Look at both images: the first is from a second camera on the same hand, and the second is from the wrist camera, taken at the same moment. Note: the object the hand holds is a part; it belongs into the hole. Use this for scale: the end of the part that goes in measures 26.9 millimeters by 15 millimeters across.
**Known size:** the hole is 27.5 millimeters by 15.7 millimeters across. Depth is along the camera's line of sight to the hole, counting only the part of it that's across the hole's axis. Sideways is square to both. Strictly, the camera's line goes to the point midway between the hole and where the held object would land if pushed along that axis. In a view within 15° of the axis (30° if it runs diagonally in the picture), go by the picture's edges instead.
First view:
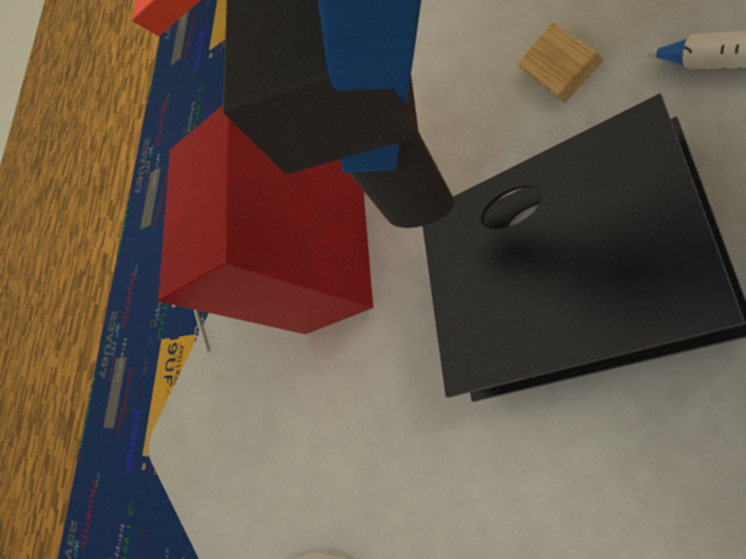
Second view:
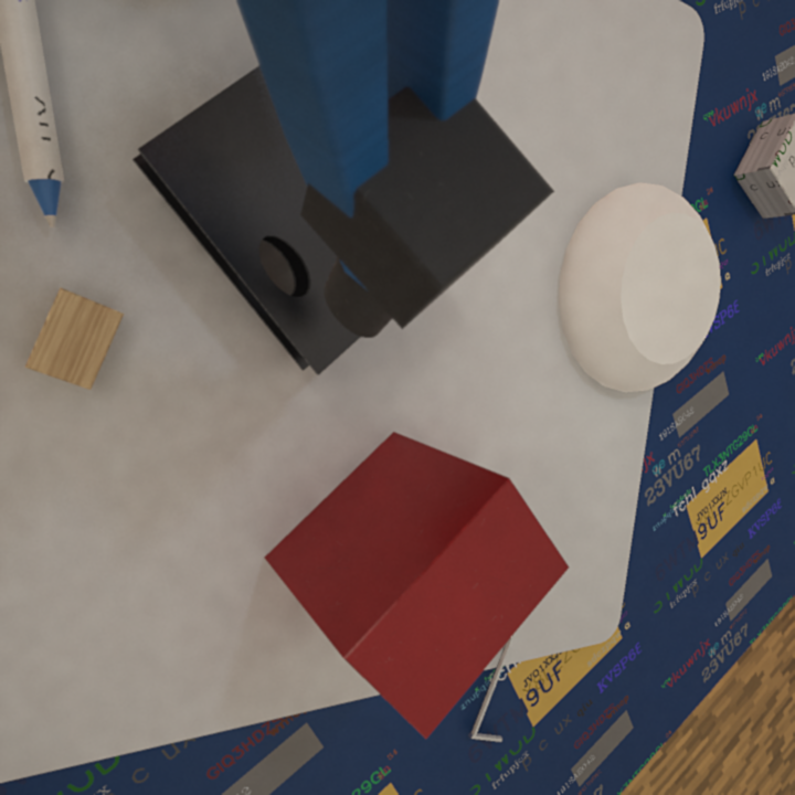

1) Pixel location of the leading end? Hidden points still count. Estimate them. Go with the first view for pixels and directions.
[420, 210]
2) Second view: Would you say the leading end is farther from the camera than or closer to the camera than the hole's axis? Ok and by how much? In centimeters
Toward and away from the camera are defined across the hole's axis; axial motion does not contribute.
farther, 1.44 cm
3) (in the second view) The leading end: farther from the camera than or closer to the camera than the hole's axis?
farther
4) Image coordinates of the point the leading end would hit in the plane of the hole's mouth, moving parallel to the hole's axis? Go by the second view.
[322, 307]
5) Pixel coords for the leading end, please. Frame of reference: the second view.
[352, 308]
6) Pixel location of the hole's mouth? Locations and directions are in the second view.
[285, 266]
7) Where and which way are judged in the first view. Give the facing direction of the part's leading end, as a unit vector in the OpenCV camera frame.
[0.35, 0.34, 0.87]
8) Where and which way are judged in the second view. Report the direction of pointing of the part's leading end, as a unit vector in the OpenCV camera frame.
[-0.26, 0.15, 0.95]
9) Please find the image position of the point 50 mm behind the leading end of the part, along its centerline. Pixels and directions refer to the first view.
[373, 139]
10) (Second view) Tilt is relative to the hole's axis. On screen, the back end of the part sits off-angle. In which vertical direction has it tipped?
Up
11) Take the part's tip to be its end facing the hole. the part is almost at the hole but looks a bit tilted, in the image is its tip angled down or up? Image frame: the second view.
its tip is angled down.
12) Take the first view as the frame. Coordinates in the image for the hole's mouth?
[510, 207]
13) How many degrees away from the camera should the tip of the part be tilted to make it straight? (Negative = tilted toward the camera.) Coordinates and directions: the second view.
-12°
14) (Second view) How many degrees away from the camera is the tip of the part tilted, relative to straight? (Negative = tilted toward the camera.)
12°
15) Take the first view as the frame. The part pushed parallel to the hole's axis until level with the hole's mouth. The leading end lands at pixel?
[464, 232]
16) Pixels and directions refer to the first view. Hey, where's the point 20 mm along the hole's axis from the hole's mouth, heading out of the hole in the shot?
[482, 190]
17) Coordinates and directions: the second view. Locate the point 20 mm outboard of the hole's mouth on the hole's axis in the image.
[303, 264]
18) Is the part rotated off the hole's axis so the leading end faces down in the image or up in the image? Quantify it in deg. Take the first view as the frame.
down, 15°
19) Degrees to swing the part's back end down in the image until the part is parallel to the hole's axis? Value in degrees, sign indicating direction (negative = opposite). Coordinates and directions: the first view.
15
